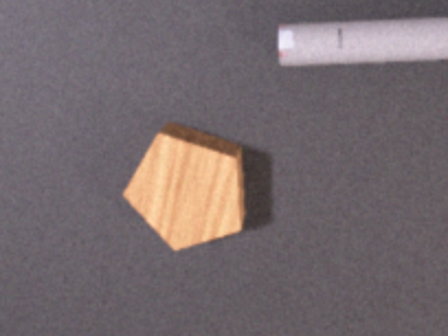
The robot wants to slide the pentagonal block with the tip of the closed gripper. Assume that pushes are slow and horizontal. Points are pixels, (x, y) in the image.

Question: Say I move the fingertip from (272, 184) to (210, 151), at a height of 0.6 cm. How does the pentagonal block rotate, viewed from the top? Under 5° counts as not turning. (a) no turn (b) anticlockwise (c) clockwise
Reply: b
